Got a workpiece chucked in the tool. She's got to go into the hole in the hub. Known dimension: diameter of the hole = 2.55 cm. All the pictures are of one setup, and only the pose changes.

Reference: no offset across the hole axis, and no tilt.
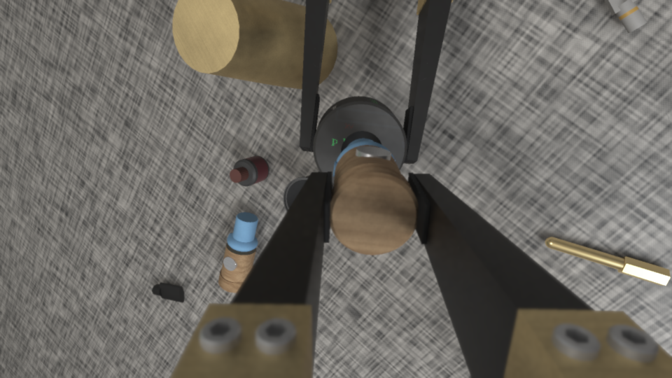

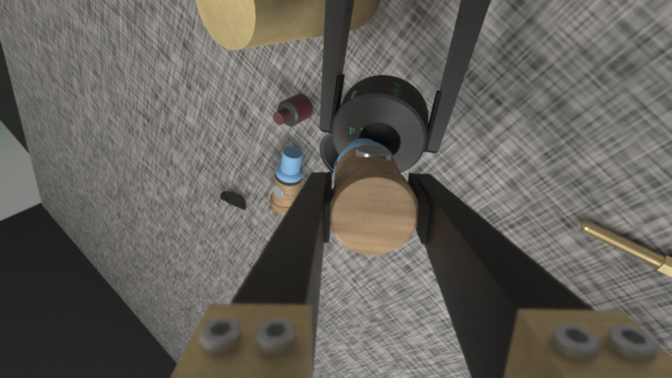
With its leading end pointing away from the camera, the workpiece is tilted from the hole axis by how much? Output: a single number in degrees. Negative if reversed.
21
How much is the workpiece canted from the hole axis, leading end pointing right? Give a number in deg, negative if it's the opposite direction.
-8
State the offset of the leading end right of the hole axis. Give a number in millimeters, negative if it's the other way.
-6.8
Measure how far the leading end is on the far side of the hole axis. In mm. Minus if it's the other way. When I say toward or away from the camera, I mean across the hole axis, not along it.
4.0

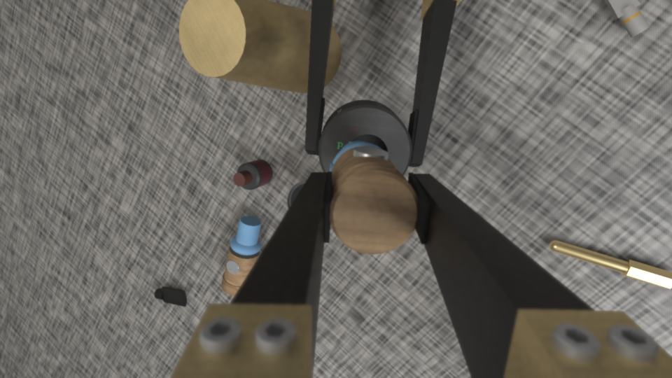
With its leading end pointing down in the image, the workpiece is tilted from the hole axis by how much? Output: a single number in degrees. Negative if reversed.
1
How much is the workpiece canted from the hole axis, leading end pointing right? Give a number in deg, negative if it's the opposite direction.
-2
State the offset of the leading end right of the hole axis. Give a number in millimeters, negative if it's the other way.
-6.5
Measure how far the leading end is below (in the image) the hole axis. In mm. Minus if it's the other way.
-0.4

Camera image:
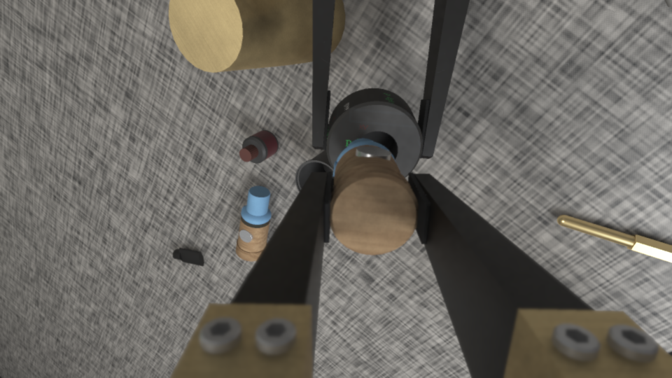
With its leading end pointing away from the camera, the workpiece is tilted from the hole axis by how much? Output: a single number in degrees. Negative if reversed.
10
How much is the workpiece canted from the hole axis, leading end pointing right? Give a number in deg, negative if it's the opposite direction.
-2
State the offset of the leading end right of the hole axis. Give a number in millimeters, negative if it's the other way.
-8.4

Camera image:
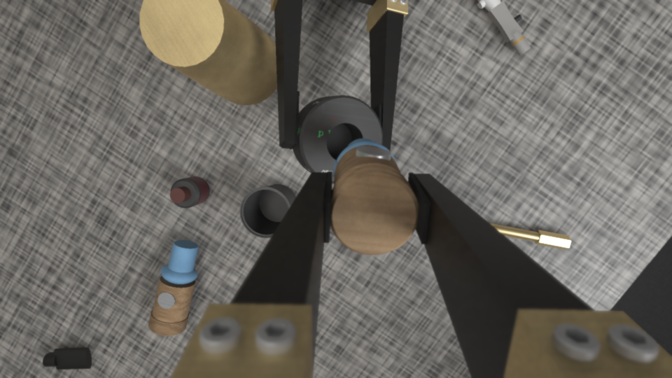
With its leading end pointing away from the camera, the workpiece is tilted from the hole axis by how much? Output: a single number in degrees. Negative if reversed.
16
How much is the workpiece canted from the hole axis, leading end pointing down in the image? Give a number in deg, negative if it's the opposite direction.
-13
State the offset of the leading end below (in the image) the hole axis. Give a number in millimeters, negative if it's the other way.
5.3
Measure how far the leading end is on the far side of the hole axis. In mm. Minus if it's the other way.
2.0
